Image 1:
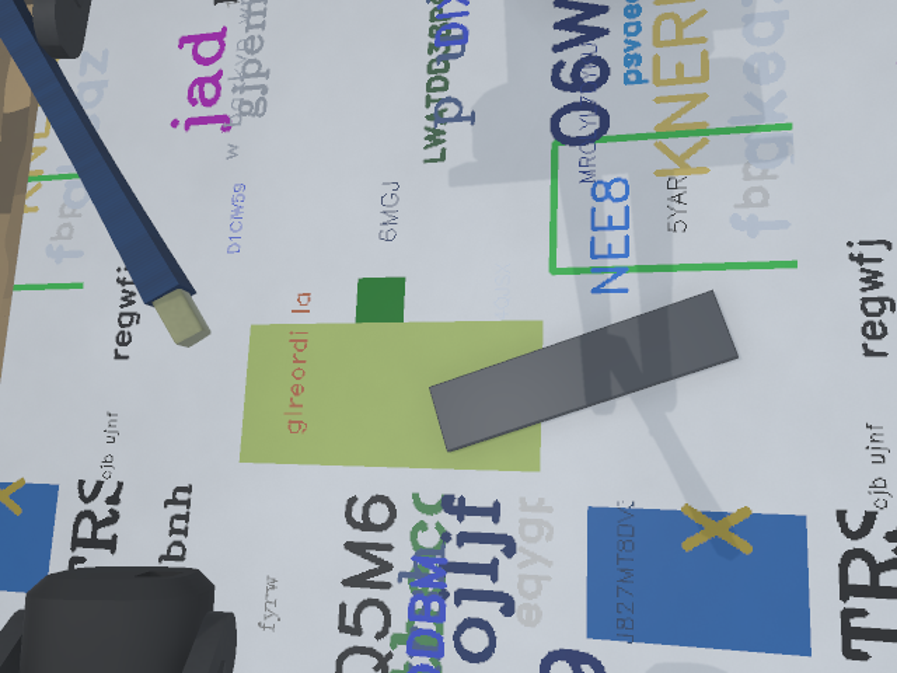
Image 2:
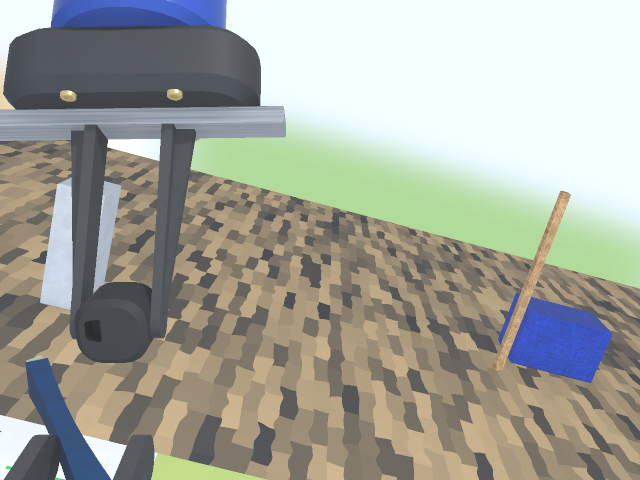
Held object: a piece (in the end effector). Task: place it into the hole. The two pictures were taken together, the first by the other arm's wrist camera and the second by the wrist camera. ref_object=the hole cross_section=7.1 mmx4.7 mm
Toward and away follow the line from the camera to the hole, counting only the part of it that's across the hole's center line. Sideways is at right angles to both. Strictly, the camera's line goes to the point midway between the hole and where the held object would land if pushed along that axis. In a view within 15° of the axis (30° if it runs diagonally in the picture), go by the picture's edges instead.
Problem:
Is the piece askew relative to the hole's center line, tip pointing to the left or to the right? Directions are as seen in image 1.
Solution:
Right

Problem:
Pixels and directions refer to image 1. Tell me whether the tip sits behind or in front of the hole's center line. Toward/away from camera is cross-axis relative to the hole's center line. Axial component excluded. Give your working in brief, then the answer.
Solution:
Image 1: tip at x=194, y=339, hole at x=159, y=574
Image 2: tip at x=34, y=368, hole at x=92, y=331
Let g be the gap along the axis, d the offset away from image 1's camera, and s the offset to the right in image 1
s ≈ 2.6 mm
In image 1 it looks 29.6 mm out along the axis: 0.99 g + 0.1 d = 29.6
In image 2 it looks -4.9 mm across the axis (right is positive): 0.85 d - 0.52 s = -4.9
Solving: g = 30.3 mm, d = -4.2 mm
=> In front
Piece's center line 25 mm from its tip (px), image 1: x=102, y=177
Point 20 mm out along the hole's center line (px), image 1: x=169, y=418
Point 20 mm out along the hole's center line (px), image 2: x=66, y=361
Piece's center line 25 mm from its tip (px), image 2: x=51, y=406
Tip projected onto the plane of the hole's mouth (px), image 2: x=79, y=320
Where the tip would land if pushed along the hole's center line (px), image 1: x=180, y=577

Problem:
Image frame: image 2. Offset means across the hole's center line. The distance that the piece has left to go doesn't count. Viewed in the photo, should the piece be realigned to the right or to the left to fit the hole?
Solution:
Right
